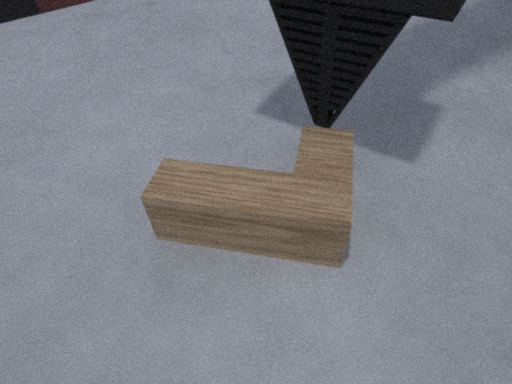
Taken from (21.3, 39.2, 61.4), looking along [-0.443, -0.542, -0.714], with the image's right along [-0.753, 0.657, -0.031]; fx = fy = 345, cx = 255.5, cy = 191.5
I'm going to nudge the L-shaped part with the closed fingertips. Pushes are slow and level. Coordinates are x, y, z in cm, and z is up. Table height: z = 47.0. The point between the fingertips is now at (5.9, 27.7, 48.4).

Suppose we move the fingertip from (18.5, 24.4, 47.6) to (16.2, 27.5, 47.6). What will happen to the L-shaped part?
It slides along with almost no turn.
